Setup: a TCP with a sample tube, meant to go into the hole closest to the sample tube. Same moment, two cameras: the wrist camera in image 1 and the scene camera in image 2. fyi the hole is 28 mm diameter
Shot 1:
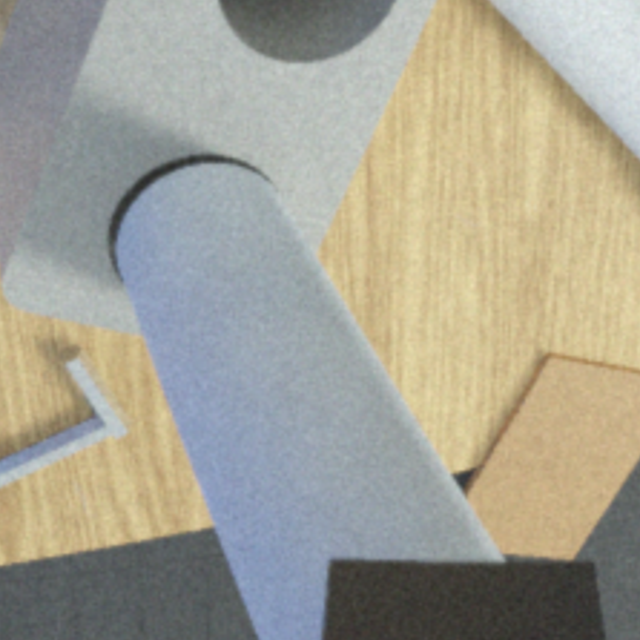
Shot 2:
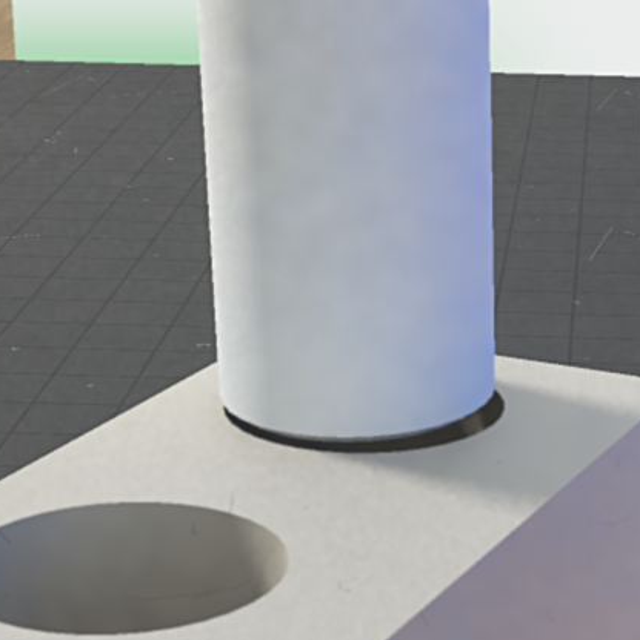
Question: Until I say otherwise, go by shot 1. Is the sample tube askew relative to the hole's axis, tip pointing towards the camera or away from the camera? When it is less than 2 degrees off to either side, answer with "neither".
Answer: neither
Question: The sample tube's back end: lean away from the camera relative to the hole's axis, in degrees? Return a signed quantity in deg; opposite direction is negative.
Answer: -1
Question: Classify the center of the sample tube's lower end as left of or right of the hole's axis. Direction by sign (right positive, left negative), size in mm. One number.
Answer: 0.5
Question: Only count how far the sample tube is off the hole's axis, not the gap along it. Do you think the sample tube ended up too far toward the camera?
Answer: No
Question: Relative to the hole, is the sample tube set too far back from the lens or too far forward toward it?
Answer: Too far back from the lens, 0.9 mm.
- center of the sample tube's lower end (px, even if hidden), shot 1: [203, 239]
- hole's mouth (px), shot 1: [197, 234]
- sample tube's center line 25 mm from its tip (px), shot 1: [246, 330]
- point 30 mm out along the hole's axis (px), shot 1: [244, 350]
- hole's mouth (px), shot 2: [364, 404]
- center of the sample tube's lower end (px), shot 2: [358, 396]
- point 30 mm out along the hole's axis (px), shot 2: [362, 108]
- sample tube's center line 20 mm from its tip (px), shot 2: [351, 203]
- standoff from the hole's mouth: 0.6 mm
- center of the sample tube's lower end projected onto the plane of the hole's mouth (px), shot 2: [358, 402]
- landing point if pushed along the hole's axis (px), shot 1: [202, 237]
